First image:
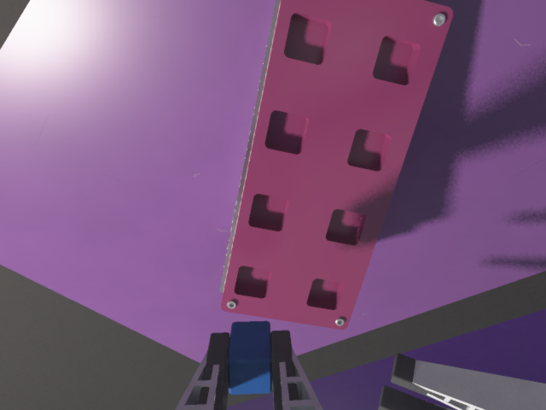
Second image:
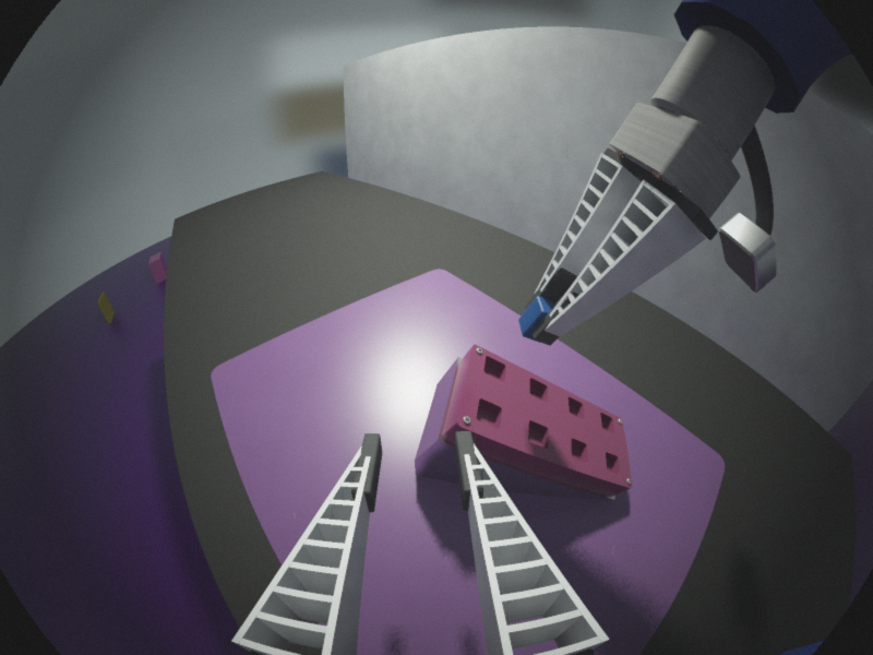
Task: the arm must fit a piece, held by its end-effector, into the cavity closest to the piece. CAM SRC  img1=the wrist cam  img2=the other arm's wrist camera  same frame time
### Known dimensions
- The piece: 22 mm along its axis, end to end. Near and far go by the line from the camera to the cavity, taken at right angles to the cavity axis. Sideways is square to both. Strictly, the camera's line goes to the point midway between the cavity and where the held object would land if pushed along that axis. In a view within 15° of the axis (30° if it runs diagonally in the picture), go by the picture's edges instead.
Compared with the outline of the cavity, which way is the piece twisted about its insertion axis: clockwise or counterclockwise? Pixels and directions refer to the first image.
It's twisted counterclockwise.
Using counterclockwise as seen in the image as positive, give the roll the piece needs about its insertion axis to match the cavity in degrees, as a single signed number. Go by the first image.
-13
